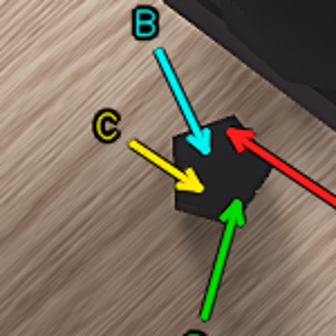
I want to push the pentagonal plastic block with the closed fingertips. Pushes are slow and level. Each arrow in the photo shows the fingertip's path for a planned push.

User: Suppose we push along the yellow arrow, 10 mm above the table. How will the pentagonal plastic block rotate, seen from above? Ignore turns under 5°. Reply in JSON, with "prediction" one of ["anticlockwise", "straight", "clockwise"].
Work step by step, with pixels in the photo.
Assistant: The push goes from (132, 143) to (199, 188).
In the photo, it goes mostly right.
The center of mass is at (217, 172).
The push's line passes below the center of mass.
Pushing right, below the center of mass, turns it counterclockwise.
Answer: {"prediction": "anticlockwise"}
